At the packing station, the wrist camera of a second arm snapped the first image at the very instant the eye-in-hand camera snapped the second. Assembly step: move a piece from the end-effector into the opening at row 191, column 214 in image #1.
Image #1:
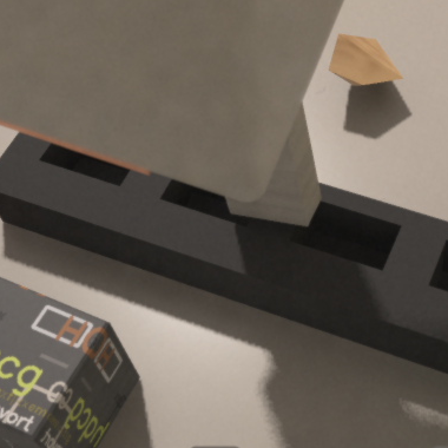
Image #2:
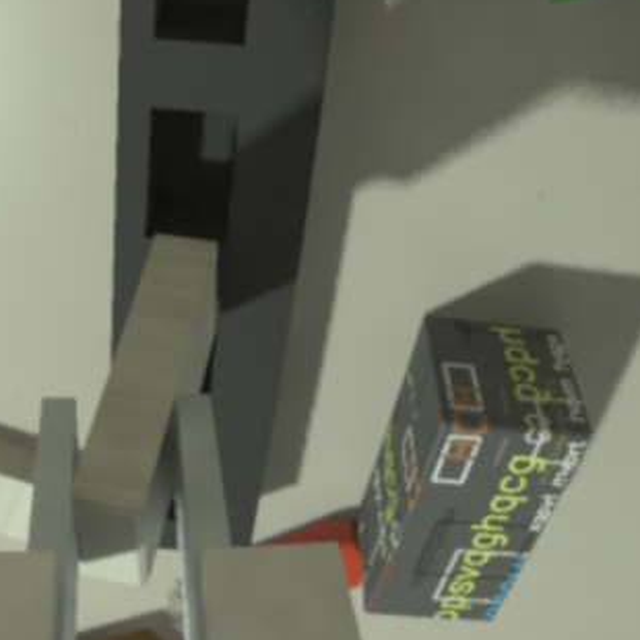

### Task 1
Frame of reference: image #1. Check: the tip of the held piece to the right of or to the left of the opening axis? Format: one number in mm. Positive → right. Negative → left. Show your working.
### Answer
Tip at (276, 208), opening at (214, 191)
Gap along the axis ≈ 3.0 mm
Pushed straight in, it lands at (277, 214)
Its miss has a component of 57.2 px right
Scale that way ≈ 4.04 px/mm
Offset = 57.2 / 4.04 = 14.2 mm
Answer: 14.2

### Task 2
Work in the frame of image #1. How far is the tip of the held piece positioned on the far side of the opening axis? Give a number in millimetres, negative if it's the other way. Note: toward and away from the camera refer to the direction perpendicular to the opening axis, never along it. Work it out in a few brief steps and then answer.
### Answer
Image #1: tip at (276, 208), opening at (214, 191)
Image #2: tip at (187, 279), opening at (177, 349)
Let g be the gap along the axis, d the offset away from image #1's camera, and s the offset to the right in image #1
s ≈ 14.1 mm
In image #1 it looks -7.4 mm out along the axis: 0.6 g + 0.8 d - 0.04 s = -7.4
In image #2 it looks 0.4 mm across the axis (right is positive): -0.81 d - 0.59 s = 0.4
Solving: g = 3.0 mm, d = -10.8 mm
Answer: -10.8

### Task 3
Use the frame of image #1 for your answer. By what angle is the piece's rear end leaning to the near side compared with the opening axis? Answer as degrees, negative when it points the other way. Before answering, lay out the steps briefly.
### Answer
Tip at (276, 208)
10 mm back along its center line: (268, 178)
If it were straight, that would be at (272, 183)
The difference has a component of 6.6 px to the far side
At about 3.44 px/mm, that's 6.6 / 3.44 = 1.9 mm
Its rear end leans asin(1.9 / 10) = 11° that way, so its tip points to the near side
Answer: -11
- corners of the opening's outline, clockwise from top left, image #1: (183, 158), (269, 184), (246, 227), (159, 199)
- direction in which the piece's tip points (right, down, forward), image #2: [0.26, -0.64, 0.72]
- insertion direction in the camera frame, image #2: [0.13, -0.53, 0.84]
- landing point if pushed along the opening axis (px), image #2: (188, 269)
